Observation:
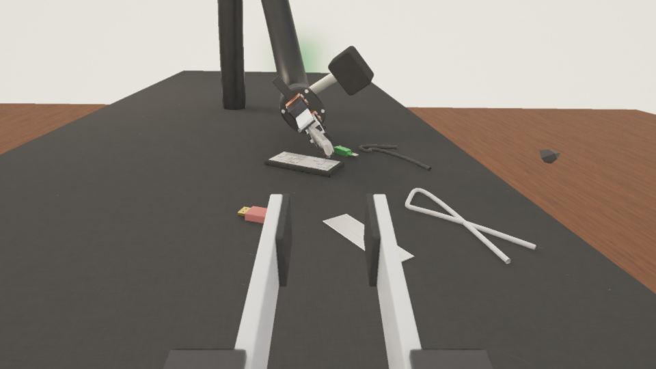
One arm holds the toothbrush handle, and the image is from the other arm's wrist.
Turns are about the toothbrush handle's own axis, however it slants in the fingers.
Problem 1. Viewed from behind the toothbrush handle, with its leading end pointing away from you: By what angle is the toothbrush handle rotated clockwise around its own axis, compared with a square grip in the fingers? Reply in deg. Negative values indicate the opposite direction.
-18

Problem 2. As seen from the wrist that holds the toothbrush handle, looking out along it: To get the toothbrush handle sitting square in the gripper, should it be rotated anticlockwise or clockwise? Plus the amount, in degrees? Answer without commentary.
Clockwise, 18 degrees
